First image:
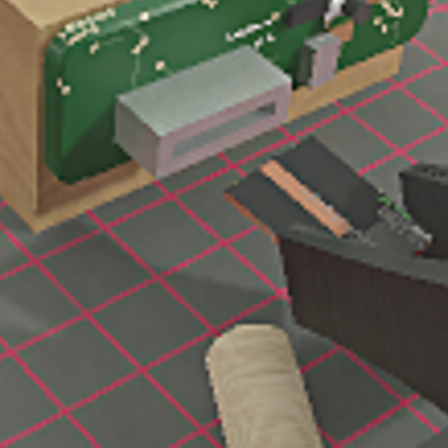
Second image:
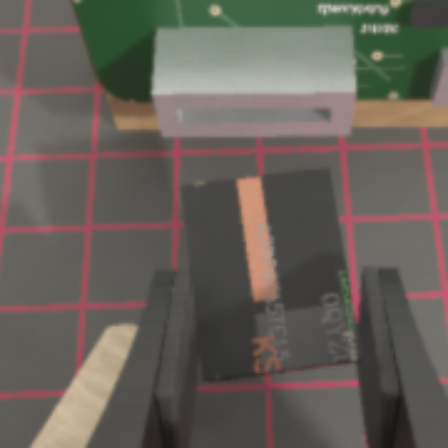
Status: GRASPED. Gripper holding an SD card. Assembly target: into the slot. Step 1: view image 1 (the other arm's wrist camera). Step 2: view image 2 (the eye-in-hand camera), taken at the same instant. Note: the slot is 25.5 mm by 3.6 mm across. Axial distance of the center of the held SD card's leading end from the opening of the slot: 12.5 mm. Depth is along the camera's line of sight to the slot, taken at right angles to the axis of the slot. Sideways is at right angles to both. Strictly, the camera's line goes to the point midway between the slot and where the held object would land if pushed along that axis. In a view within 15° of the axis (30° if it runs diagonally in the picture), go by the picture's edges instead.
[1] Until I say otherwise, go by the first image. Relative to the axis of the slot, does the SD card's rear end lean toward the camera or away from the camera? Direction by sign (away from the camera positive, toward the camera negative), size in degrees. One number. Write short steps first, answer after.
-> If it were straight, the SD card would be seen about 58° from end-on
It's seen about 69° from end-on
Its rear end leans 69 - 58 = 11° away from the camera, so its leading end points toward the camera
Answer: +11
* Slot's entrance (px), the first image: (225, 129)
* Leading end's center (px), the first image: (267, 164)
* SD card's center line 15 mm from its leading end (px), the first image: (325, 213)
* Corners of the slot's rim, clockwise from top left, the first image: (174, 144), (277, 100), (274, 114), (172, 159)
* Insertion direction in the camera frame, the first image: [-0.59, -0.54, 0.61]
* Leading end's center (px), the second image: (255, 178)
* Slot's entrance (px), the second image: (255, 115)
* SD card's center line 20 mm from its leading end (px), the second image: (272, 296)
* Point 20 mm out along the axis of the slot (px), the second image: (255, 219)
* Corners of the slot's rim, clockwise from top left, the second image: (177, 109), (332, 107), (330, 122), (180, 123)
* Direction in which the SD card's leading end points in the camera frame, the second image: [-0.14, -0.96, 0.23]
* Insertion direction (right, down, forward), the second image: [-0.01, -0.93, 0.37]
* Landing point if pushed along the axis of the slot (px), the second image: (255, 115)
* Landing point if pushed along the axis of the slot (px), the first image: (226, 128)

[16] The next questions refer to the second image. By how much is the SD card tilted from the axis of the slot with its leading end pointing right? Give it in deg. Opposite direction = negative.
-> -8

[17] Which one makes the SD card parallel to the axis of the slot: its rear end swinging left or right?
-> Left
